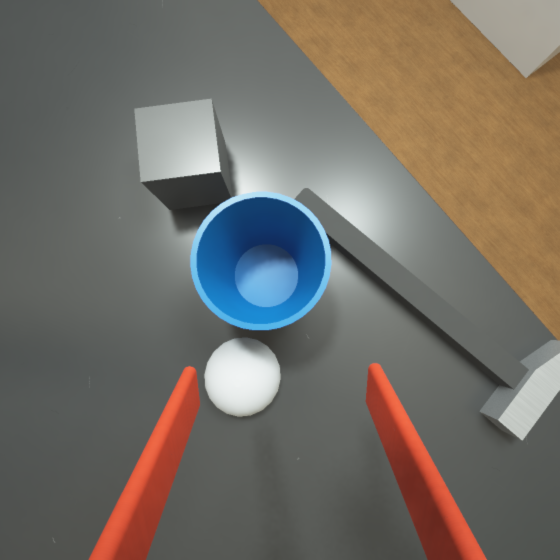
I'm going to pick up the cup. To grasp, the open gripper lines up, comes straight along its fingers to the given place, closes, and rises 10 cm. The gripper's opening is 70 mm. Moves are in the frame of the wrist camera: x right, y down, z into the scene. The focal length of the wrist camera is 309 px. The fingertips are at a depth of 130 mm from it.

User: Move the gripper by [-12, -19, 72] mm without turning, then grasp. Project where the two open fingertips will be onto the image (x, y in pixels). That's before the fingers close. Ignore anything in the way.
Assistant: [210, 319] and [317, 317]

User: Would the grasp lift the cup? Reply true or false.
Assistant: false

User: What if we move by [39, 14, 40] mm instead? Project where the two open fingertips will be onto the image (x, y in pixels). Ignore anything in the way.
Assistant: [289, 387] and [417, 385]

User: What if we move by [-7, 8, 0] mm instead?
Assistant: [182, 404] and [349, 401]
